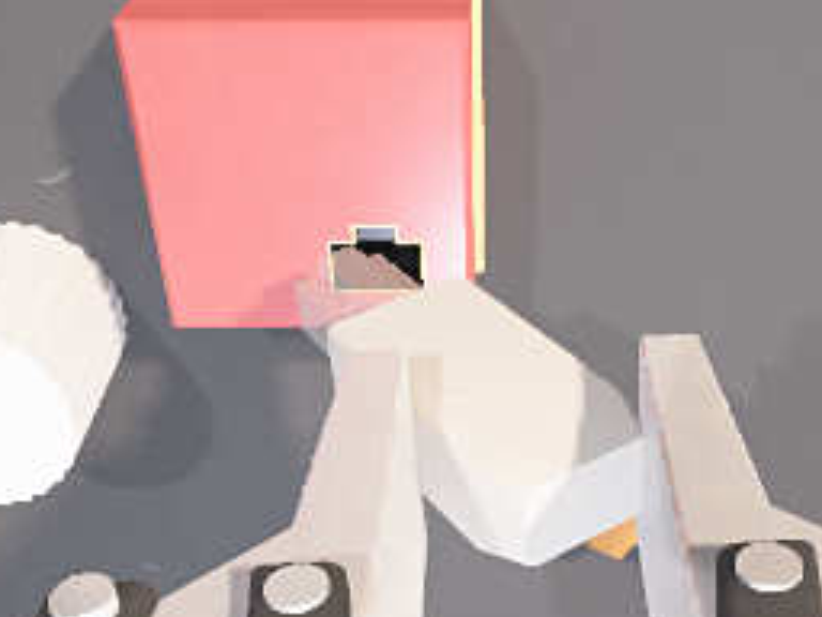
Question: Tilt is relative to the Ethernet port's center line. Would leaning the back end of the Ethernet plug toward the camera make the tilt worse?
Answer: Yes
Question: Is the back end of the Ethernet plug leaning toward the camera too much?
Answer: Yes
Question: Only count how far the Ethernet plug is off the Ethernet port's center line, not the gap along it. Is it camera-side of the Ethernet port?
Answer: Yes.
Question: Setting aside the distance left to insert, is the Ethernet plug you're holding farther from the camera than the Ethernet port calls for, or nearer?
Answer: Nearer
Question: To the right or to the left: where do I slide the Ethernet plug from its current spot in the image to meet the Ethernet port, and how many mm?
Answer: To the right, 4 mm
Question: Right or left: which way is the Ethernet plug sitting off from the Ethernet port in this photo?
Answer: left
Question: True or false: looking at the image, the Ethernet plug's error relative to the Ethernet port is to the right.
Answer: False
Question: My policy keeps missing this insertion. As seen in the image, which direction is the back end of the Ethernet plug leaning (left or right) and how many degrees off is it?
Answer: Right, 33 degrees
